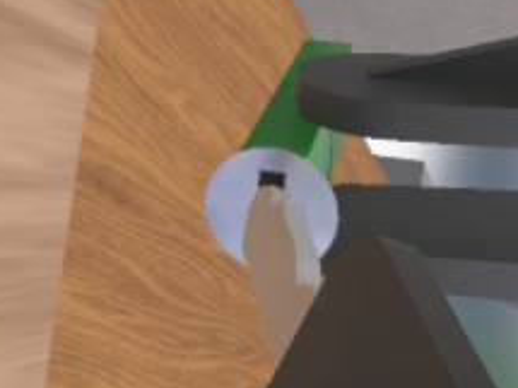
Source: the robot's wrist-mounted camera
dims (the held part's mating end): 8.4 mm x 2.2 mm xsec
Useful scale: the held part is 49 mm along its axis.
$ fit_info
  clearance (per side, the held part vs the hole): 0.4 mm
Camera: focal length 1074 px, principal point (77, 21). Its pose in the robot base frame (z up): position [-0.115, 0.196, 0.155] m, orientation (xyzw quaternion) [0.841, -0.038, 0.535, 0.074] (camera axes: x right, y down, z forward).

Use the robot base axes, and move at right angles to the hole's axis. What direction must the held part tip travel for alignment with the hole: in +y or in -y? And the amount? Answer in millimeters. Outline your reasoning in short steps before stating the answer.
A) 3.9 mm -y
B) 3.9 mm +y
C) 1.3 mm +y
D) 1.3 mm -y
Move right ≈ 1.1 mm, along [0.12, -0.35, 0.93]
Move away from the camera ≈ 3.7 mm, along [0.03, -0.94, -0.35]
y: 1.1 × -0.35 + 3.7 × -0.94 = -3.9 mm
Answer: A
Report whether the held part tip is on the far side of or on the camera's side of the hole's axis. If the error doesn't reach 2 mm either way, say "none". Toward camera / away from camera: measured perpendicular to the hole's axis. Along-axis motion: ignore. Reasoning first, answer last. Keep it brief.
Tip at (263, 200), hole at (270, 210)
Gap along the axis ≈ 6.4 mm
Pushed straight in, it lands at (274, 178)
Its miss has a component of 31.0 px towards the camera
Scale that way ≈ 8.49 px/mm
Offset = 31.0 / 8.49 = 3.7 mm
Answer: camera's side
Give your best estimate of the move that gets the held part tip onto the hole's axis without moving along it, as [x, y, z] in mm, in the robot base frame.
[0.2, -3.8, -0.3]
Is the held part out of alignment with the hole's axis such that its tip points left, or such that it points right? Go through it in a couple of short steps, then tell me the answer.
Tip at (263, 200)
20 mm back along its center line: (304, 318)
If it were straight, that would be at (222, 289)
The difference has a component of 87.2 px right
At about 12.22 px/mm, that's 87.2 / 12.22 = 7.1 mm
Its tail end leans asin(7.1 / 20) = 21° that way, so its tip points left
Answer: left
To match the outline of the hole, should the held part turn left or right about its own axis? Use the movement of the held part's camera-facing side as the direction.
left
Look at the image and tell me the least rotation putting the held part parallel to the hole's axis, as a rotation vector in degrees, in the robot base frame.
[1, -20, -7]
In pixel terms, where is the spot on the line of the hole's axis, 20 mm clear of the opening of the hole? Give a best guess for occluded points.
(233, 294)
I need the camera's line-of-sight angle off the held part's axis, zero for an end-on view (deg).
31 deg
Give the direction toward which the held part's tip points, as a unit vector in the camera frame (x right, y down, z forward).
[-0.01, -0.34, 0.94]
